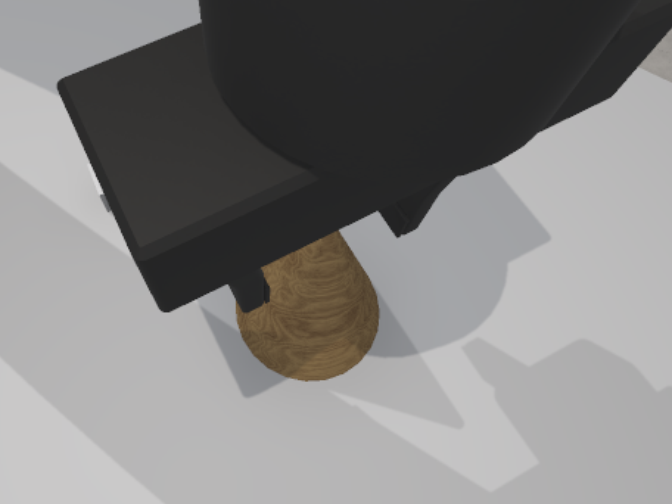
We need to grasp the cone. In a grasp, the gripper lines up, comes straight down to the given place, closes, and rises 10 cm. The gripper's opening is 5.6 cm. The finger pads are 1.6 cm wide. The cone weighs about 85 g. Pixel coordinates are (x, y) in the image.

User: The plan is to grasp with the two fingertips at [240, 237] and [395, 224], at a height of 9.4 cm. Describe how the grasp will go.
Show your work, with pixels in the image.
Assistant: Way in: clear.
The fingers overlap it by 0.5 cm from their tips.
Width at the pads: 0.8 cm
Once gripped, the pads press on it about 20° from head-on.
Weight: about 85 g
Center of mass: [311, 290], 0.0 cm horizontally from the middle of where it's gripped
The pads can hold that.
Answer: It's held firmly, and lifts cleanly.
